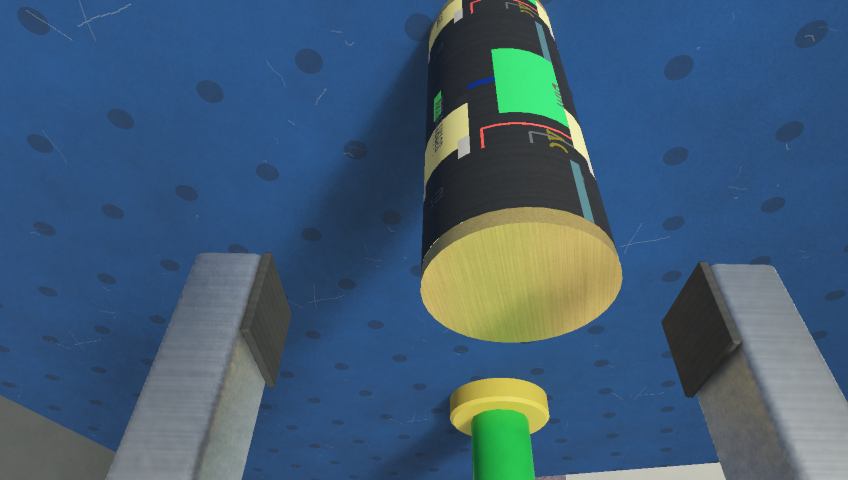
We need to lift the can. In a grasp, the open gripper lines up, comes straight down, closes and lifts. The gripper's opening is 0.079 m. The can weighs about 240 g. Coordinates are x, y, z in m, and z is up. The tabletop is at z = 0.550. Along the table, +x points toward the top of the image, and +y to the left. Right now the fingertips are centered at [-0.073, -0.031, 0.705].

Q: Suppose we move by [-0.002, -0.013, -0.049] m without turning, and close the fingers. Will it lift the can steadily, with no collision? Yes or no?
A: No
